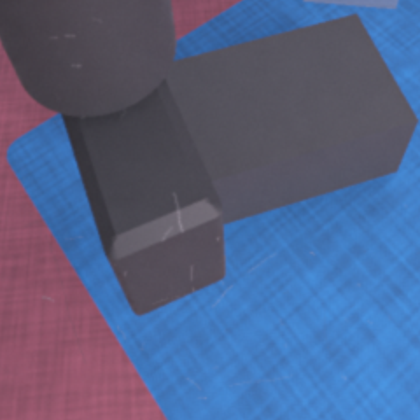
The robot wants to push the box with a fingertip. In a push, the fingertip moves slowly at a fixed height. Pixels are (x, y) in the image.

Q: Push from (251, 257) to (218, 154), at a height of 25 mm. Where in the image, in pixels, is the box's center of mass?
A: (277, 120)

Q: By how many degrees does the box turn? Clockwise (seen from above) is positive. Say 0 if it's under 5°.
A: 28
